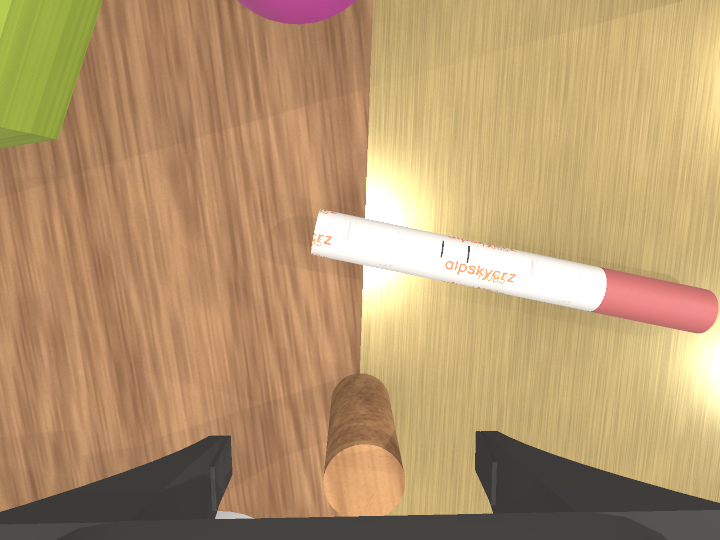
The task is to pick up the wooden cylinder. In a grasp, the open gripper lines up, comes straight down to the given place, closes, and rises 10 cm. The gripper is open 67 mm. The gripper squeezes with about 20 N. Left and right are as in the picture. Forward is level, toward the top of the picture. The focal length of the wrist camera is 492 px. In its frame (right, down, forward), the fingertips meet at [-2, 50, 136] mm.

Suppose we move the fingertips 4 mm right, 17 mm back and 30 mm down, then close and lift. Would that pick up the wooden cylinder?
Yes

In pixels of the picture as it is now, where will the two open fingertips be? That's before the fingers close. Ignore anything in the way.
[267, 455] and [463, 452]
